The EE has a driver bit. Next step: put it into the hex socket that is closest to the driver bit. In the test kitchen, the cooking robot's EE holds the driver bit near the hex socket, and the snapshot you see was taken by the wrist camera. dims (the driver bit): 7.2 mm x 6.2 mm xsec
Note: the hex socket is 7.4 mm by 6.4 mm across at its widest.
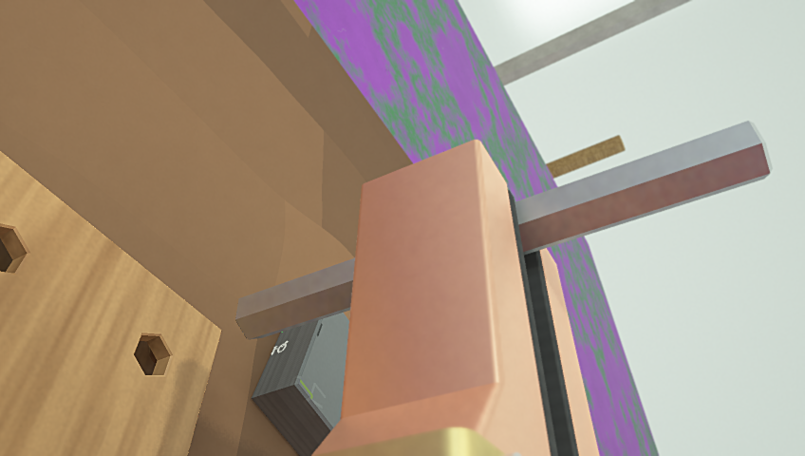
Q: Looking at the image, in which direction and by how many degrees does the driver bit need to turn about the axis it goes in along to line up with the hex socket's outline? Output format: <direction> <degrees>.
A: clockwise 7
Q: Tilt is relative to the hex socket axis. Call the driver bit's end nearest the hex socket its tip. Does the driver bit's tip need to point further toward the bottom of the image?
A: Yes
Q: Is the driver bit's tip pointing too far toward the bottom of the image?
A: No
